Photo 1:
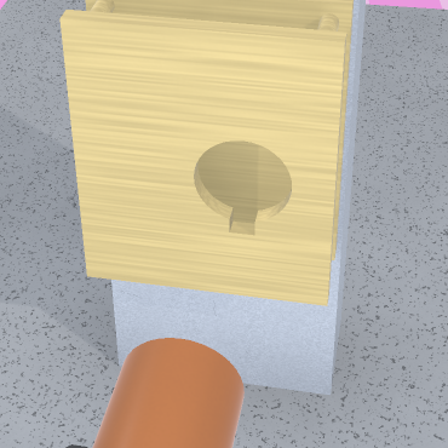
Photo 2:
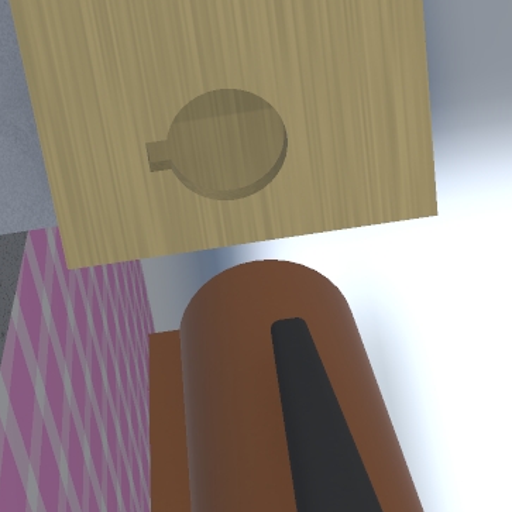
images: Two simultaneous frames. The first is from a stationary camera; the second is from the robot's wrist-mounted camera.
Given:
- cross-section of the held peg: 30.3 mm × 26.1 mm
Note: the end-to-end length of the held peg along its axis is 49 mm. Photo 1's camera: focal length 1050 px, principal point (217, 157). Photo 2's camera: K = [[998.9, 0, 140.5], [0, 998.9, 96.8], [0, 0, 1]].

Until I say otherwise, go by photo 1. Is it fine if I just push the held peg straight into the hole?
Yes. It's lined up and straight, so slide it straight in.
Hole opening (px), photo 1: (242, 182)
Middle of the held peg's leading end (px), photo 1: (182, 384)
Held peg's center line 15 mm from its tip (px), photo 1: (165, 440)
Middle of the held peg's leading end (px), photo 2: (266, 336)
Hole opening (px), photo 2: (226, 145)
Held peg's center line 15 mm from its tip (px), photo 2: (279, 400)
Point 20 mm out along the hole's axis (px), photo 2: (235, 185)
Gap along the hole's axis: 72.6 mm
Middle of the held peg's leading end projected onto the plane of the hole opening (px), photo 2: (226, 145)
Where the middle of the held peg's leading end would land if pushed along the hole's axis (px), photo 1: (242, 182)
